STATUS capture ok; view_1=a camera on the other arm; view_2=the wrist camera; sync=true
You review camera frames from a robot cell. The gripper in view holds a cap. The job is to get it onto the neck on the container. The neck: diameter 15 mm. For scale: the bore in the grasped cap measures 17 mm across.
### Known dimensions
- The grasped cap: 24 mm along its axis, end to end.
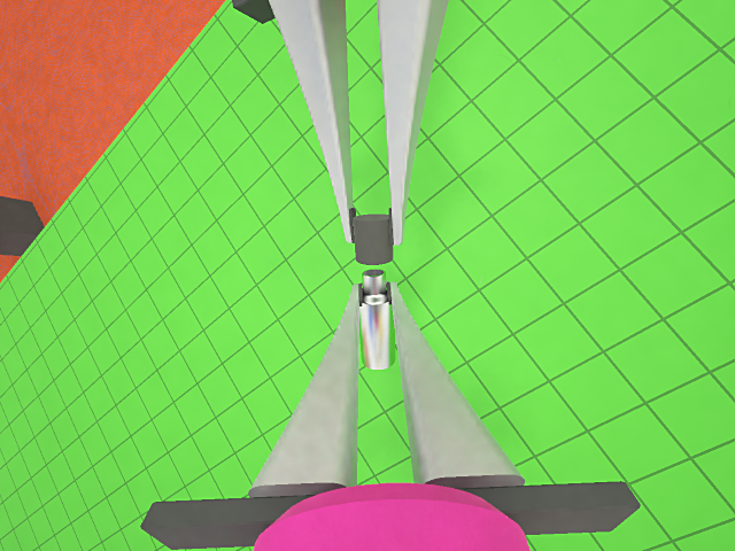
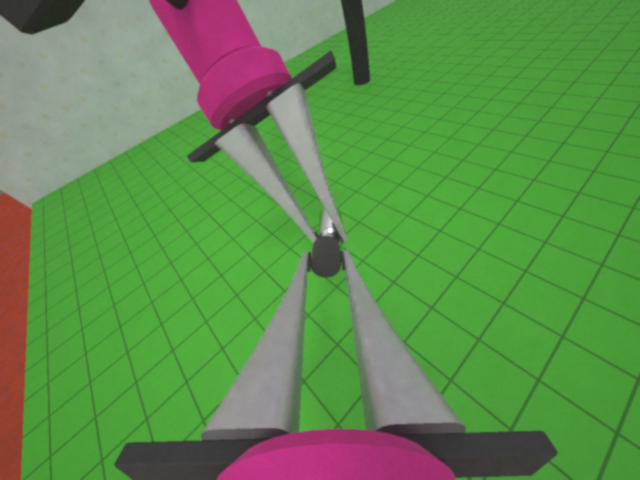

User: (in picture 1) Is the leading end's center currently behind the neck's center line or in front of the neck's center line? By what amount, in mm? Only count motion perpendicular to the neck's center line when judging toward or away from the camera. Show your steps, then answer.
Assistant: Picture 1: leading end at (374, 259), neck at (373, 272)
Picture 2: leading end at (326, 247), neck at (332, 248)
Let g be the gap along the axis, d the offset away from picture 1's camera, and s the offset to the right in picture 1
s ≈ 0.8 mm
In picture 1 it looks 7.8 mm out along the axis: 0.94 g + 0.33 d = 7.8
In picture 2 it looks -0.5 mm out along the axis: 0.53 g + 0.76 d + 0.37 s = -0.5
Solving: g = 11.5 mm, d = -9.0 mm
So: 9.0 mm in front

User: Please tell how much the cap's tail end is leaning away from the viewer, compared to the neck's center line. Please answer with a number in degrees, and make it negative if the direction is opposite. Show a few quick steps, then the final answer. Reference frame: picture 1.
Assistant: If it were straight, the cap would be seen about 74° from end-on
It's seen about 72° from end-on
Its tail end leans 74 - 72 = 2° toward the viewer, so its leading end points away from the viewer
So: -2

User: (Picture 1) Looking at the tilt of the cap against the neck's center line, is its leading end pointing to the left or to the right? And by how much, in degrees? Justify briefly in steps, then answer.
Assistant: Leading end at (374, 259)
20 mm back along its center line: (373, 224)
If it were straight, that would be at (372, 224)
The difference has a component of 0.5 px to the right
At about 1.82 px/mm, that's 0.5 / 1.82 = 0.3 mm
Its tail end leans asin(0.3 / 20) = 1° that way, so its leading end points to the left
So: 1° left
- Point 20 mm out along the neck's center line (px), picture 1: (372, 241)
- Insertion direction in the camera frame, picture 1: [0.06, 0.93, 0.36]
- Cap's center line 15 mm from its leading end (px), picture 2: (325, 258)
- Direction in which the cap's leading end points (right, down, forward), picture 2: [0.03, -0.50, 0.87]
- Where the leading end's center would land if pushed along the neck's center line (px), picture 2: (326, 240)
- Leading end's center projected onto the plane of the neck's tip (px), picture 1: (375, 277)

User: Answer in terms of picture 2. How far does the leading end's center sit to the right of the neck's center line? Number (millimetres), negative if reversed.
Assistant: -4.8

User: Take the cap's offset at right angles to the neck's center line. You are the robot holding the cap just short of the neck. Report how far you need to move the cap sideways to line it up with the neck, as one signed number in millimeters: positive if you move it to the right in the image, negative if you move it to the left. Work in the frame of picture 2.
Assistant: +4.8 mm
